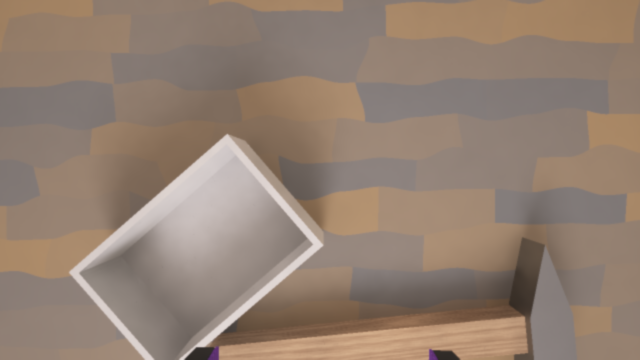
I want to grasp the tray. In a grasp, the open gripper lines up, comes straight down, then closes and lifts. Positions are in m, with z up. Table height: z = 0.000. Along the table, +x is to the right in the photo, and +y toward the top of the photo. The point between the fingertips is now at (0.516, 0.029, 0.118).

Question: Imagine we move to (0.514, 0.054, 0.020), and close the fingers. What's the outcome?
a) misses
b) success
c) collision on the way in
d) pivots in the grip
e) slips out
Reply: b

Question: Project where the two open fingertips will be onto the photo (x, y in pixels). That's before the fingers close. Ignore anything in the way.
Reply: (259, 237) and (381, 238)

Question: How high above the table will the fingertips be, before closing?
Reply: 0.020 m

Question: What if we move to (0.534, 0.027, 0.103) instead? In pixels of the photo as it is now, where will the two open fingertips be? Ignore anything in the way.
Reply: (272, 340) and (461, 342)

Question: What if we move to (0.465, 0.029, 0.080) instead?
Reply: (135, 312) and (298, 314)

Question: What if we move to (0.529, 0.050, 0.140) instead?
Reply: (237, 322) and (490, 326)

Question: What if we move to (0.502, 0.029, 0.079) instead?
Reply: (213, 312) and (376, 314)
